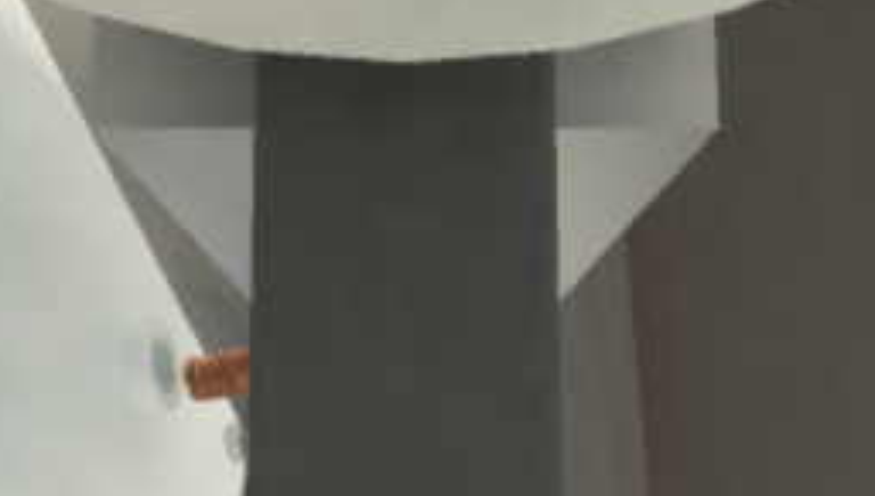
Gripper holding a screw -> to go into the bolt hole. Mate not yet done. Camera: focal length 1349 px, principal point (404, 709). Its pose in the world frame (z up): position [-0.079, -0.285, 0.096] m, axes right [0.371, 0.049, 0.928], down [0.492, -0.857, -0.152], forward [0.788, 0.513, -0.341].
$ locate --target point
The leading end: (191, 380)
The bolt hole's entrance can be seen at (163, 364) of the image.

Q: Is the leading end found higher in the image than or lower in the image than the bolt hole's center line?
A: lower
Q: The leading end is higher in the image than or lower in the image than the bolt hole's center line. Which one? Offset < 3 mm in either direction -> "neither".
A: neither
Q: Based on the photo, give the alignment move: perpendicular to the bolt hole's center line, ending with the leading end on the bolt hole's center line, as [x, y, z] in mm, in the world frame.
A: [-2.5, 0.3, 0.3]
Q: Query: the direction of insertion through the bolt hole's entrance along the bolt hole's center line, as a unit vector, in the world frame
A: [-0.13, 0.00, -0.99]
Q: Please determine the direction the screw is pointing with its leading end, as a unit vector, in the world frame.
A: [-0.13, 0.00, -0.99]
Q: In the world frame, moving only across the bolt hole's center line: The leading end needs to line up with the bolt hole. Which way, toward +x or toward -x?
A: -x
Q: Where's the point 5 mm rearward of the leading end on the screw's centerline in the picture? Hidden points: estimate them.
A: (235, 373)
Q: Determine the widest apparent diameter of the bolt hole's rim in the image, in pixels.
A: 59 px
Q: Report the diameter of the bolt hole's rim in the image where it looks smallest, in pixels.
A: 21 px
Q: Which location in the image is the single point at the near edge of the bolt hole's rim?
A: (152, 365)
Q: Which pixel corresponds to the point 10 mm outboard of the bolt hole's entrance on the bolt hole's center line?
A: (252, 349)
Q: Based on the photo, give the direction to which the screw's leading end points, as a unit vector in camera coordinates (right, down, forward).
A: [-0.97, 0.09, 0.24]
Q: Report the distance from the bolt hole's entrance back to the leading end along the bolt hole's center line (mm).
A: 2.2 mm
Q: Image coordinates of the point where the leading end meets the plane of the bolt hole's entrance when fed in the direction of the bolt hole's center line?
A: (172, 383)
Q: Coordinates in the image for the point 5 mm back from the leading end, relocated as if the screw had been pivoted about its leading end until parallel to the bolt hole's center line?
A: (235, 373)
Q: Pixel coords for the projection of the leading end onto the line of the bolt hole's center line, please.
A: (182, 361)
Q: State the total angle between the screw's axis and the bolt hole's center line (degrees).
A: 0°
